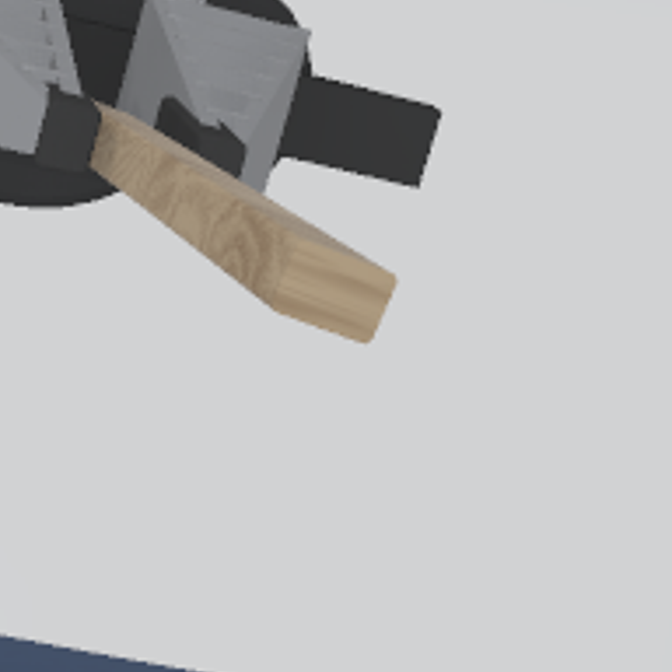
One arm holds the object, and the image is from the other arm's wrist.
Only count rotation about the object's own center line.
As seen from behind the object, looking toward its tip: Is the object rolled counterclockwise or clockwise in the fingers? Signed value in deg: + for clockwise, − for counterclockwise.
-9
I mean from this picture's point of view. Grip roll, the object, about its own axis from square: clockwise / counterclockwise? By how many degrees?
Clockwise, 9 degrees
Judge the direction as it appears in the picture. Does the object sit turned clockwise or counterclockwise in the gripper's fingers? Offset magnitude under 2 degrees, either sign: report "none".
Clockwise
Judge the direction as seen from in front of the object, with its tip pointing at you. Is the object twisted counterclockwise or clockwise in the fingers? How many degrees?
Clockwise, 9 degrees
